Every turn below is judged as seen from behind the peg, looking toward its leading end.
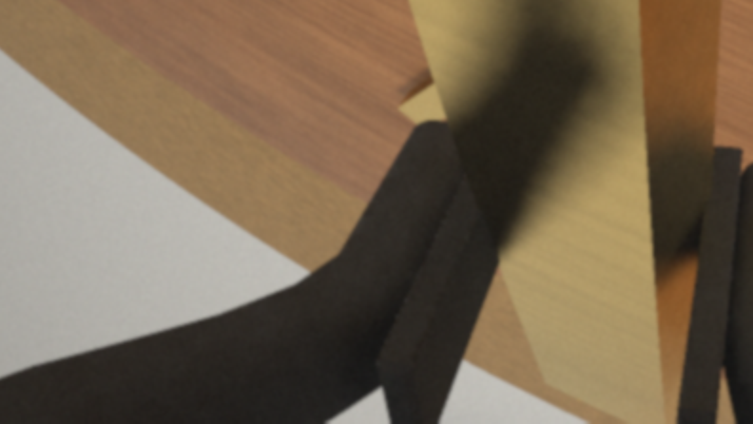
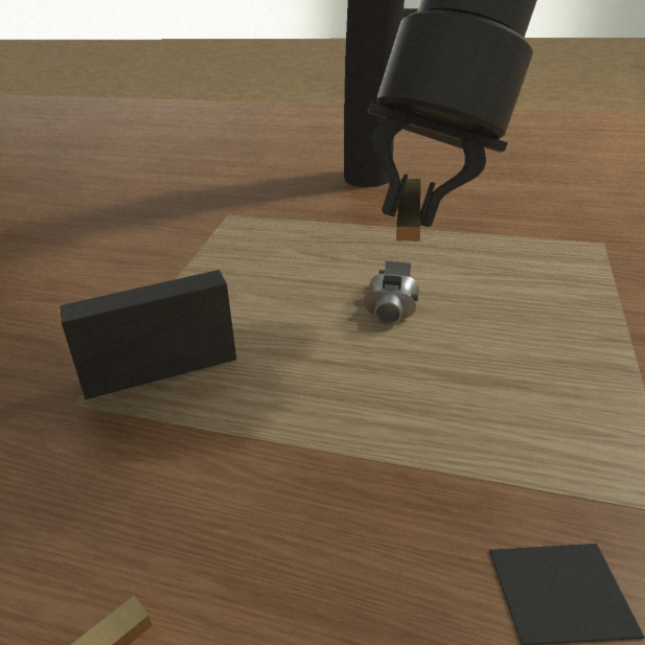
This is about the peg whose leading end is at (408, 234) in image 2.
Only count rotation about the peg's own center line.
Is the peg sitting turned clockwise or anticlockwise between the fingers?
Clockwise

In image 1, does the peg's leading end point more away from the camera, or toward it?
Away
